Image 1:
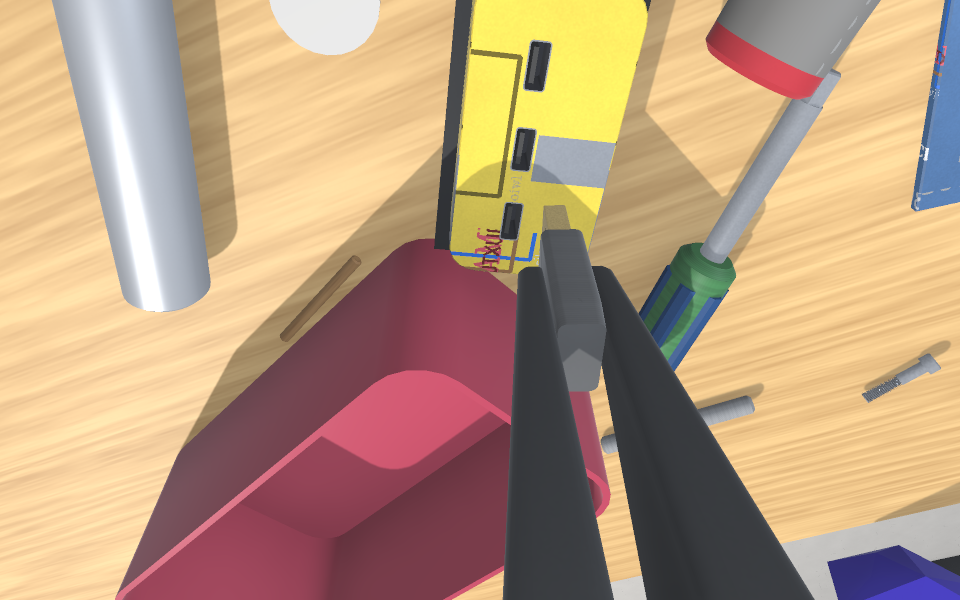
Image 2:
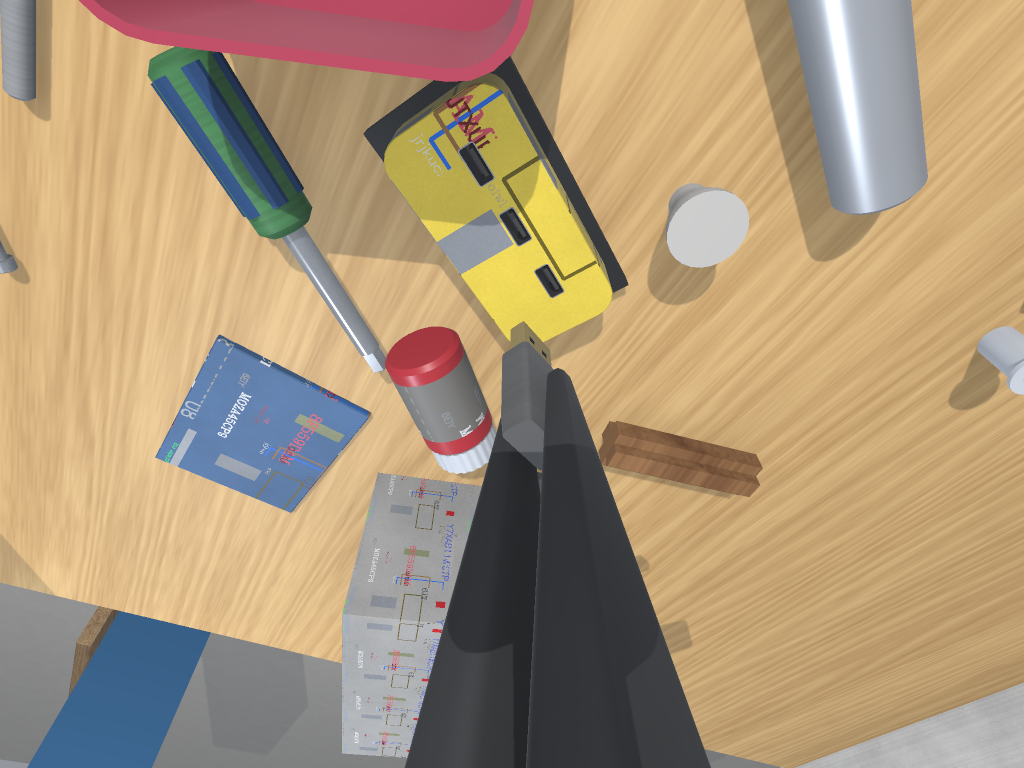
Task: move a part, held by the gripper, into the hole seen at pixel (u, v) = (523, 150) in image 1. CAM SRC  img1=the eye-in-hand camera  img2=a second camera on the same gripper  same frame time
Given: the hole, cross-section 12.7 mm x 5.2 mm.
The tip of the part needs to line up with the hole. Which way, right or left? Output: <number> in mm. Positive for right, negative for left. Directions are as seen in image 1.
-3.5
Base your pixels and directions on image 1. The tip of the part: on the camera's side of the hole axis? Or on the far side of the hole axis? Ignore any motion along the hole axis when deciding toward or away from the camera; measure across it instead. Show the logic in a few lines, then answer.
Image 1: tip at (552, 229), hole at (523, 150)
Image 2: tip at (530, 339), hole at (515, 227)
Let g be the gap along the axis, d the offset away from image 1's camera, and s the offset to the right in image 1
s ≈ 3.5 mm
In image 1 it looks 17.2 mm out along the axis: 0.43 g + 0.9 d - 0.02 s = 17.2
In image 2 it looks 28.8 mm out along the axis: 0.38 g - 0.61 d + 0.7 s = 28.8
Solving: g = 56.7 mm, d = -7.9 mm
Answer: Camera's side
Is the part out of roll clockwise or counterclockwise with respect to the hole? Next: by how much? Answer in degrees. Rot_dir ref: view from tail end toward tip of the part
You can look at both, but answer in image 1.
Counterclockwise, 7 degrees
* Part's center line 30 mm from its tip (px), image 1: (570, 320)
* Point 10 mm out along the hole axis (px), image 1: (525, 165)
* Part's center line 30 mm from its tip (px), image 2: (534, 414)
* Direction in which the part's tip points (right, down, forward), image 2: [0.00, -0.63, 0.77]
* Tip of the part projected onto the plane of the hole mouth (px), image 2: (525, 248)
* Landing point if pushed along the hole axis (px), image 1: (530, 122)
